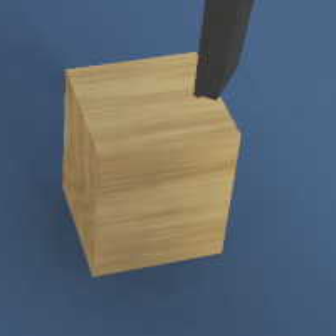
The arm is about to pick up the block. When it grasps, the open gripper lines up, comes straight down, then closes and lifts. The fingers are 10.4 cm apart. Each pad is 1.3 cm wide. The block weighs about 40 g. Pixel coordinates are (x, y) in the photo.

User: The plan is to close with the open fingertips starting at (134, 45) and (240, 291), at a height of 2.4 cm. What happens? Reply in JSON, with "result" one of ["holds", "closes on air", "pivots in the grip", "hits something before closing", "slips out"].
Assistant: {"result": "holds"}
